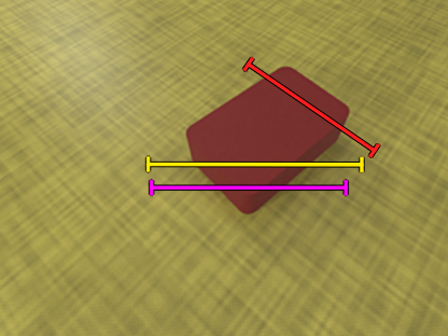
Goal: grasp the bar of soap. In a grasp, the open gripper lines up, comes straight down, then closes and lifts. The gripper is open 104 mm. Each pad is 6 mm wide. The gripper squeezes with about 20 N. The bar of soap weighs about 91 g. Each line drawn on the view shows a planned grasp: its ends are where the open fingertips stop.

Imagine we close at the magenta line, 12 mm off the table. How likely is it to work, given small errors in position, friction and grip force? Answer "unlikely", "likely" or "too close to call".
unlikely
